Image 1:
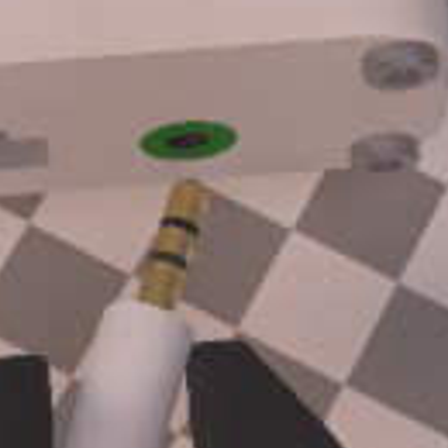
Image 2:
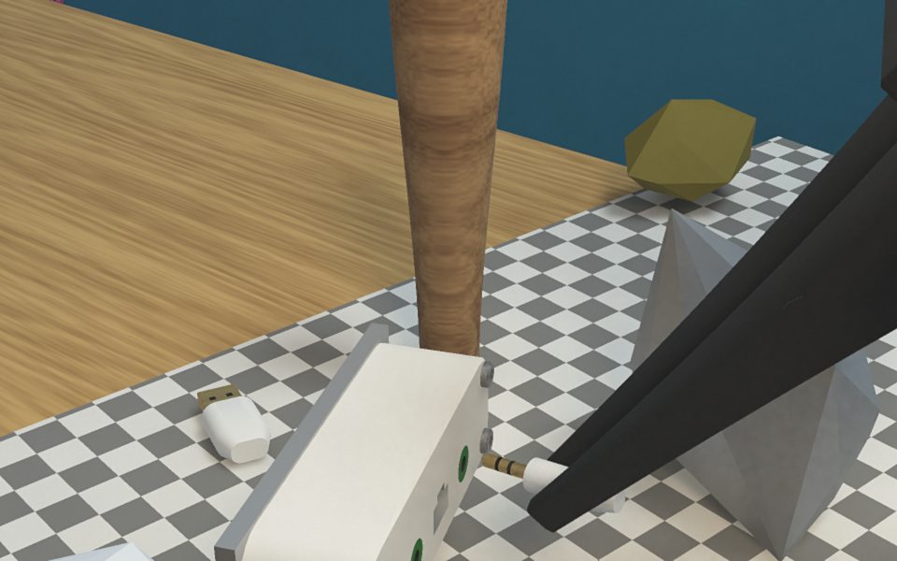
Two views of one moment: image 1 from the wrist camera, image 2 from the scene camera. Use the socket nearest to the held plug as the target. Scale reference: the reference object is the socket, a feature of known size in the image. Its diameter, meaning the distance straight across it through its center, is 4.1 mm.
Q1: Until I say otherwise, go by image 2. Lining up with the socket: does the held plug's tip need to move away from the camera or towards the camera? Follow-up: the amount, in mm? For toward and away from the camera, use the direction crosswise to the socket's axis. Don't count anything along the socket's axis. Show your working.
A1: Image 2: tip at (484, 459), socket at (463, 463)
Image 1: tip at (192, 185), socket at (188, 140)
Let g be the gap along the axis, d the offset away from image 2's camera, and s the offset downward in image 2
s ≈ -1.9 mm
In image 2 it looks 5.0 mm out along the axis: 0.97 g + 0.23 d = 5.0
In image 1 it looks 0.0 mm across the axis (right is positive): 0.8 d - 0.6 s = 0.0
Solving: g = 5.5 mm, d = -1.4 mm
Answer: Away, 1.4 mm

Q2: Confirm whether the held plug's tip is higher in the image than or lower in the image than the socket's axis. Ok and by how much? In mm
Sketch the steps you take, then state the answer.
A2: Tip at (484, 459), socket at (463, 463)
Gap along the axis ≈ 5.4 mm
Pushed straight in, it lands at (463, 455)
Its miss has a component of 7.9 px up in the image
Scale that way ≈ 4.13 px/mm
Offset = 7.9 / 4.13 = 1.9 mm
Answer: Higher, 1.9 mm

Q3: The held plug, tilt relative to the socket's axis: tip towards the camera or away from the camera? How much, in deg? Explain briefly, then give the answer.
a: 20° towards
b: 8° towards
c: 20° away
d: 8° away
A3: If it were straight, the held plug would be seen about 78° from end-on
It's seen about 58° from end-on
Its rear end leans 78 - 58 = 20° towards the camera, so its tip points away from the camera
Answer: c
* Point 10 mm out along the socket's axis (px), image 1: (197, 242)
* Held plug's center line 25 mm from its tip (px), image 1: (113, 440)
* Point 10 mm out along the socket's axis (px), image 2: (502, 470)
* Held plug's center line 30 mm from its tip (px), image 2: (590, 492)
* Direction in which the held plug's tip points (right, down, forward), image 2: [-0.80, -0.18, 0.57]
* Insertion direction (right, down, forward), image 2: [-0.96, -0.13, 0.25]
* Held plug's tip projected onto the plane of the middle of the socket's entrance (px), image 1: (188, 130)

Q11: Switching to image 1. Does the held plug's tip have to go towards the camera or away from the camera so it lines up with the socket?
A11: Away

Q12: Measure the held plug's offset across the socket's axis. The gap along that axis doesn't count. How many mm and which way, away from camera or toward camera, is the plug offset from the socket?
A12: 2.4 mm toward the camera.
